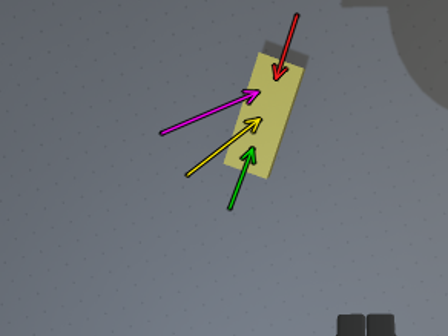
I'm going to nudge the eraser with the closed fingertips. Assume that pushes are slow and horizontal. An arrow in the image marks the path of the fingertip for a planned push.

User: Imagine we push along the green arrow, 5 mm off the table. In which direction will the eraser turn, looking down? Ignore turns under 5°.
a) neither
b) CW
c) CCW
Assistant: a
